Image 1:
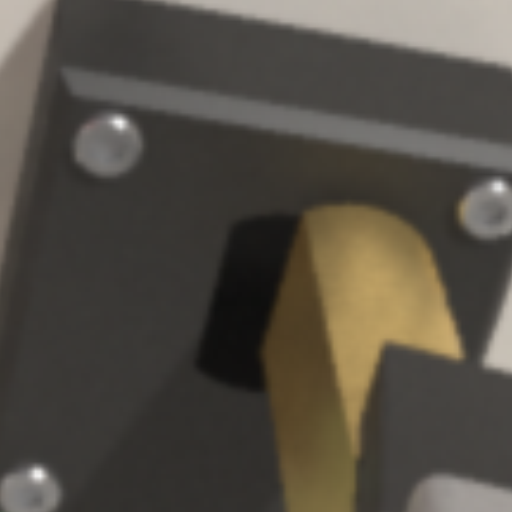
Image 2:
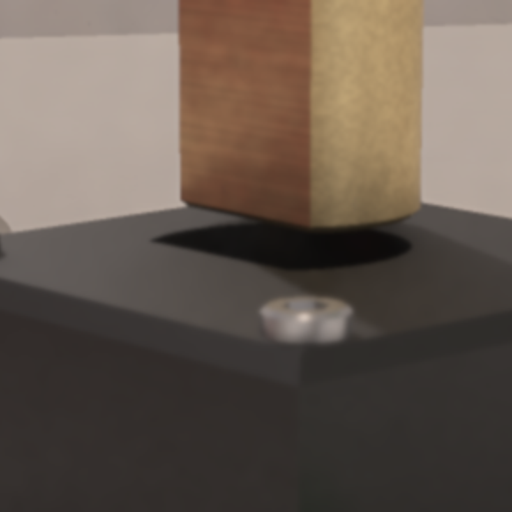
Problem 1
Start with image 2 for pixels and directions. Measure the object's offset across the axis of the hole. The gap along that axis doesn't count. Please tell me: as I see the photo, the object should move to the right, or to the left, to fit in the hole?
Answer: To the left

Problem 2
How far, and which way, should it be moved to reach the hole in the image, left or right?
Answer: 1.5 mm left

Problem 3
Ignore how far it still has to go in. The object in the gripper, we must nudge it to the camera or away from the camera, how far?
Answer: To the camera, 6.3 mm.

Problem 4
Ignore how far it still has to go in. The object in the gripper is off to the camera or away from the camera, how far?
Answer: Away from the camera, 6.3 mm.
